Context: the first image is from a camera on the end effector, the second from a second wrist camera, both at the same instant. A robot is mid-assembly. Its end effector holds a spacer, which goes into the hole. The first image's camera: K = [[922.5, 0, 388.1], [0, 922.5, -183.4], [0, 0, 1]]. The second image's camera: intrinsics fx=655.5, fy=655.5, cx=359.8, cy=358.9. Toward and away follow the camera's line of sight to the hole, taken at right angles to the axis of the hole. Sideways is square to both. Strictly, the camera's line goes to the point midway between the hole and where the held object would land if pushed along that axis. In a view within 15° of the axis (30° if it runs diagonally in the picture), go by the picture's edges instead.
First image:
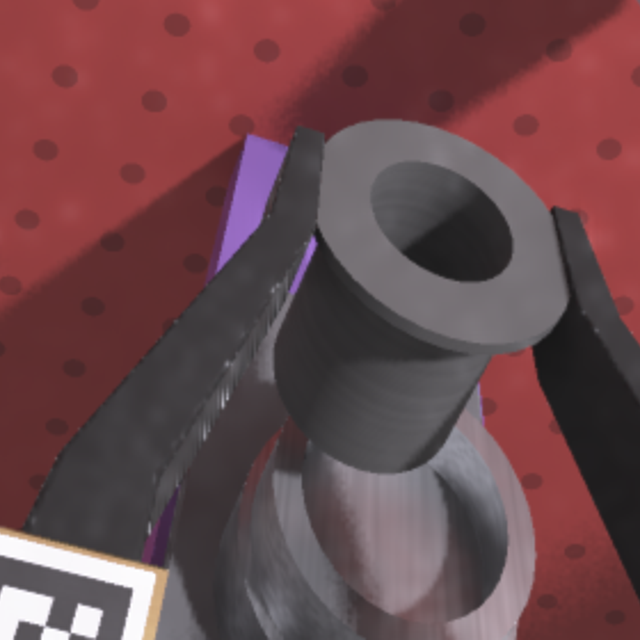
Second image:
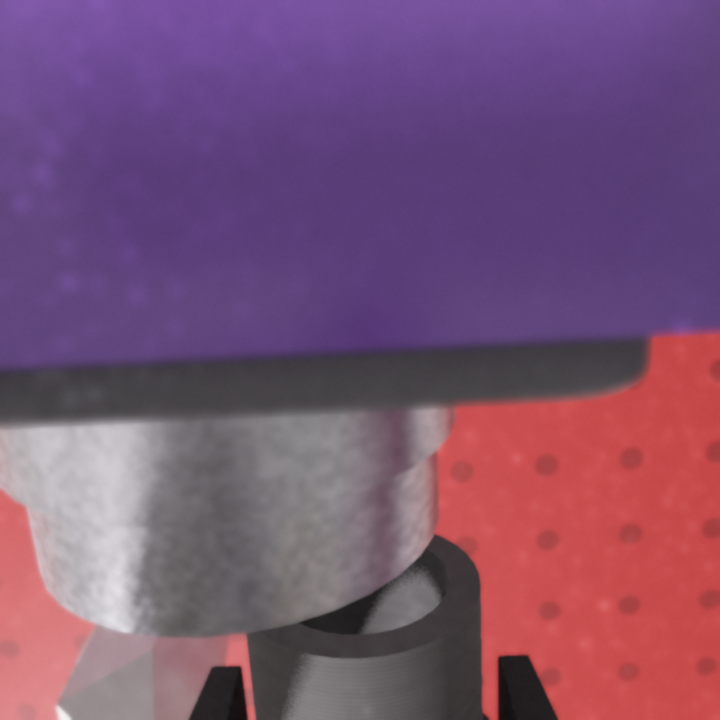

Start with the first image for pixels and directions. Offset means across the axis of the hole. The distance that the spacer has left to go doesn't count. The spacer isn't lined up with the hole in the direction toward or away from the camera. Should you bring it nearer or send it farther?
Nearer
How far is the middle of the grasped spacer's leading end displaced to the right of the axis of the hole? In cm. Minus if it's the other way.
-1.41
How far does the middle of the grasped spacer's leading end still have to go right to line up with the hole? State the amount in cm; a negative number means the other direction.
+1.41
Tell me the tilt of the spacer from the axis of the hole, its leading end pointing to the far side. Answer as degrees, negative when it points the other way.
+1
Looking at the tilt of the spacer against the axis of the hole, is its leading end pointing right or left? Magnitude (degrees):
1° left
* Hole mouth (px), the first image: (406, 496)
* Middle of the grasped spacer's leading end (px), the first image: (365, 375)
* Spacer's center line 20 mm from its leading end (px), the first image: (409, 285)
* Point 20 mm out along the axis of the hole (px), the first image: (452, 407)
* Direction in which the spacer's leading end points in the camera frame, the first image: [-0.35, 0.88, 0.31]
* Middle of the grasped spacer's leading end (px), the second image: (361, 578)
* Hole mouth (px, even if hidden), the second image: (248, 510)
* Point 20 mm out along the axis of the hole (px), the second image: (264, 654)
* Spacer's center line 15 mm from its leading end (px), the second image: (367, 675)
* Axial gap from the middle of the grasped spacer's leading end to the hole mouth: 1.42 cm
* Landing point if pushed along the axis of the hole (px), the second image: (354, 480)
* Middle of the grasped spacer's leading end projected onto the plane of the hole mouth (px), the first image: (335, 436)
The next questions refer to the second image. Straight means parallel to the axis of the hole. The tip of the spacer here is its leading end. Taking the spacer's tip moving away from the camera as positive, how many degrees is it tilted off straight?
2°
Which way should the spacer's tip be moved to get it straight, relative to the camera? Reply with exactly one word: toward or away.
toward
